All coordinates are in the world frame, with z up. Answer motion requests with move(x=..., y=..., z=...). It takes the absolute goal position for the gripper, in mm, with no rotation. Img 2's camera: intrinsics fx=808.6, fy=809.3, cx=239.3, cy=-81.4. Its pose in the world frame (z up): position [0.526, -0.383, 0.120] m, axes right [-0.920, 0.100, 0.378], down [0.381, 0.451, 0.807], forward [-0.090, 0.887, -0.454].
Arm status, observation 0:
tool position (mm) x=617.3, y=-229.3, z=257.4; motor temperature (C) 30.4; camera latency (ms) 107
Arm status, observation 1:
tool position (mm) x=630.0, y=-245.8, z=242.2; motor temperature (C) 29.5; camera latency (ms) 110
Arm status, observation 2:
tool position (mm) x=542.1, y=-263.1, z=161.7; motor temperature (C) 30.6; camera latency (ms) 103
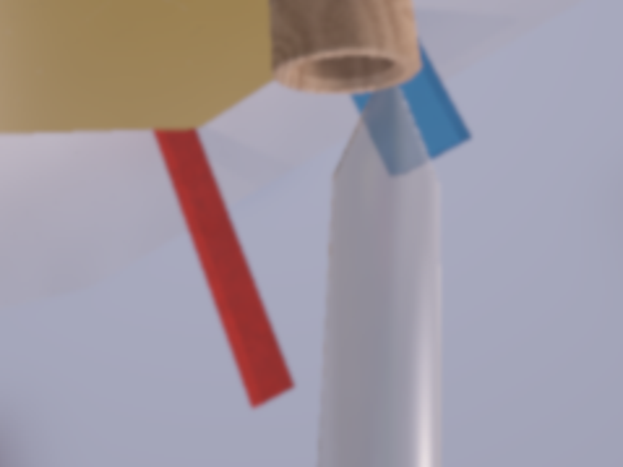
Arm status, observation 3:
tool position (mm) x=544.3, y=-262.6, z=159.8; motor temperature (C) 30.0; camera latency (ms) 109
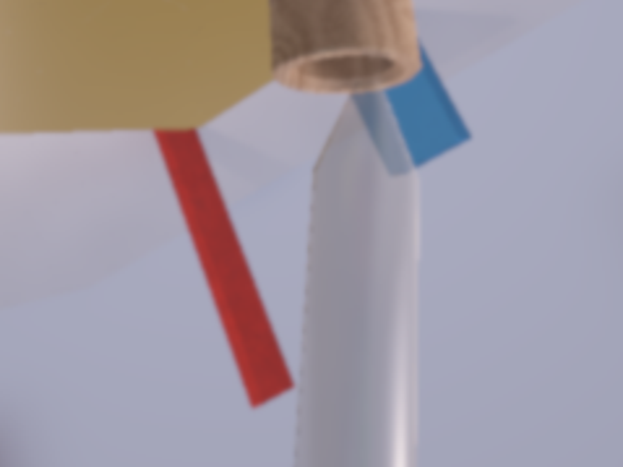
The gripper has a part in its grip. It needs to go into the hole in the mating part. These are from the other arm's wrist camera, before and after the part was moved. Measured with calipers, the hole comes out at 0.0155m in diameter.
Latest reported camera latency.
109 ms
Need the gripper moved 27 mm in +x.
move(x=571.3, y=-262.6, z=159.8)
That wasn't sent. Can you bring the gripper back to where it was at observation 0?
move(x=617.3, y=-229.3, z=257.4)
